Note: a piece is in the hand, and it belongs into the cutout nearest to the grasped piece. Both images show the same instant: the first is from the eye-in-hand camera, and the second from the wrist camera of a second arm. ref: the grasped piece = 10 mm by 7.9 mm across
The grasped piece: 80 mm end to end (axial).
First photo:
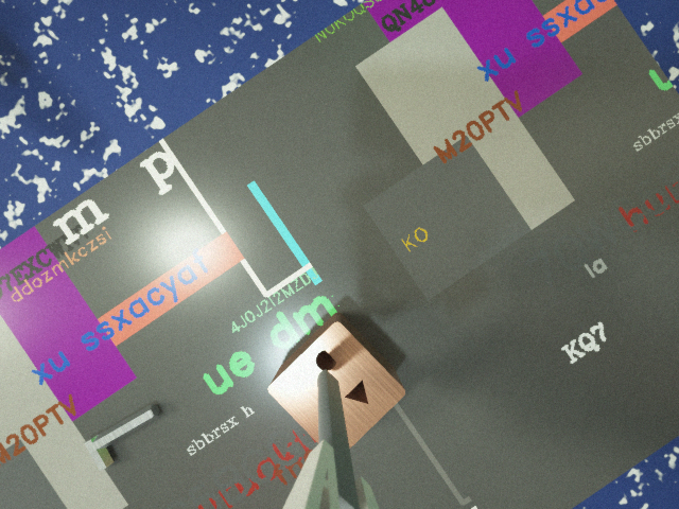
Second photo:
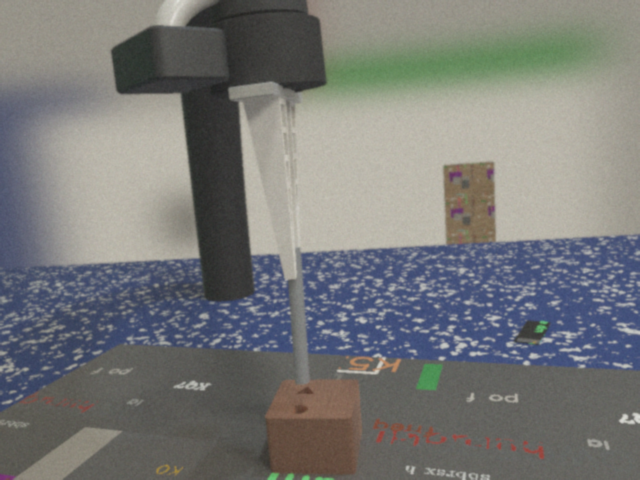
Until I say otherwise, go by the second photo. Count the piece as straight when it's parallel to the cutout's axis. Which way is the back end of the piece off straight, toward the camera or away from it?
Away from the camera, by 6.0°.

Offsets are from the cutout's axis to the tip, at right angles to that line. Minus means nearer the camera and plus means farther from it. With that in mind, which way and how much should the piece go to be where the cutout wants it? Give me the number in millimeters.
-3.7 mm

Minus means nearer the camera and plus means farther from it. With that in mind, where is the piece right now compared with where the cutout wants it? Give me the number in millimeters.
+3.7 mm

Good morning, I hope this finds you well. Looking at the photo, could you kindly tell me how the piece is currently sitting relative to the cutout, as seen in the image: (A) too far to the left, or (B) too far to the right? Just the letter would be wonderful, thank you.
B

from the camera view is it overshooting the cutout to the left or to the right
to the right
